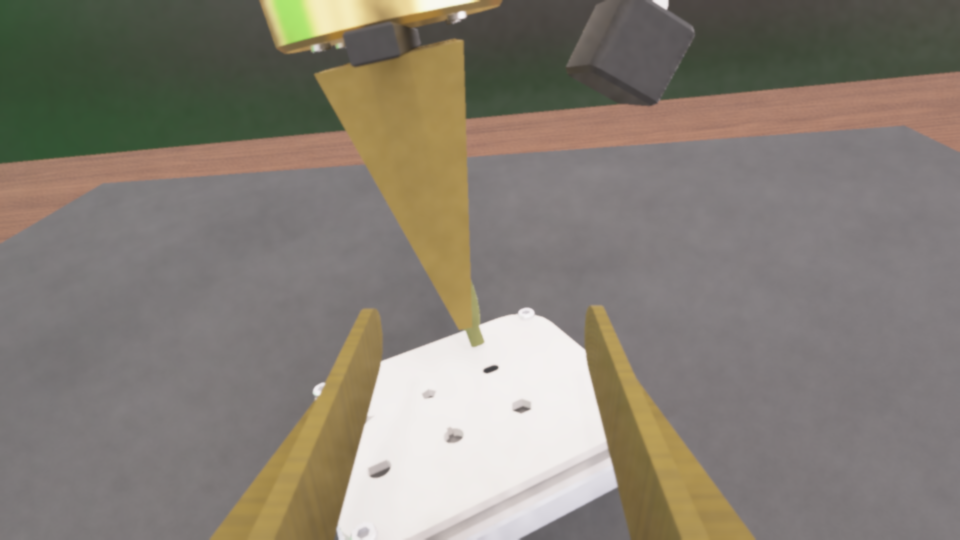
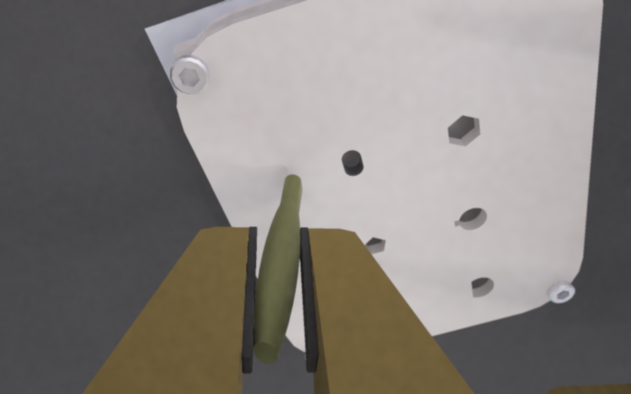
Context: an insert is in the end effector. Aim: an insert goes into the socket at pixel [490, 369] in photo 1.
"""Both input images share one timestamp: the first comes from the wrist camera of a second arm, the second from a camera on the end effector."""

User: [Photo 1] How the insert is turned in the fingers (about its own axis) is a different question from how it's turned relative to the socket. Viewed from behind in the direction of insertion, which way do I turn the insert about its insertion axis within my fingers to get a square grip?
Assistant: Clockwise
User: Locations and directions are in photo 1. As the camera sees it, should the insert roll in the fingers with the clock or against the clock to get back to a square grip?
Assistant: with the clock
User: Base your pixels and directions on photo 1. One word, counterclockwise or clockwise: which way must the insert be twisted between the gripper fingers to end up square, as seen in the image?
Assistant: clockwise
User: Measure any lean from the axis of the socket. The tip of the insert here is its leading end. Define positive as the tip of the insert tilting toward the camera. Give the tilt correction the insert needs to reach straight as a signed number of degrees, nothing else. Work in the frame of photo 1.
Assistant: -10
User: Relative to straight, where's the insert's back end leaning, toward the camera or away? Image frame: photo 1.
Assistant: It's leaning away from the camera.
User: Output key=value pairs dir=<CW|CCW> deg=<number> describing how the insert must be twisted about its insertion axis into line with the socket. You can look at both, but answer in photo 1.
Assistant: dir=CCW deg=11
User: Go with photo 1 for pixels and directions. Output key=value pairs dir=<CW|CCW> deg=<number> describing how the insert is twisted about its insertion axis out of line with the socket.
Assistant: dir=CW deg=11
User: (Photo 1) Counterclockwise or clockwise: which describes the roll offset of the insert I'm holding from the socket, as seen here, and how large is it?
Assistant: Clockwise, 11°.
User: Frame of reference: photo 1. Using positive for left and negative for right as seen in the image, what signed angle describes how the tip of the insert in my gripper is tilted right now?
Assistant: -9°
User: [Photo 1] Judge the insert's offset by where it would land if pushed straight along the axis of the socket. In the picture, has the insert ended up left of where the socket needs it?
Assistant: Yes
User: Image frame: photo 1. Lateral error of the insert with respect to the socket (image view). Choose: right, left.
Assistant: Left
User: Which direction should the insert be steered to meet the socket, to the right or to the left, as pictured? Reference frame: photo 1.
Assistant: It should be steered to the right.
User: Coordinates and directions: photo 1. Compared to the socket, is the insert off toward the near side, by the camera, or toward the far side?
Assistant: Toward the far side, 11.7 mm.
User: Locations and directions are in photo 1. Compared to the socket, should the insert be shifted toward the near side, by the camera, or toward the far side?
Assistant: Toward the near side, 11.7 mm.
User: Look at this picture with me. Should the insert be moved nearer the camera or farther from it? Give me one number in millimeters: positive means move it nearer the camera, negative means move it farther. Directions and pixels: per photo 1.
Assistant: +11.7 mm
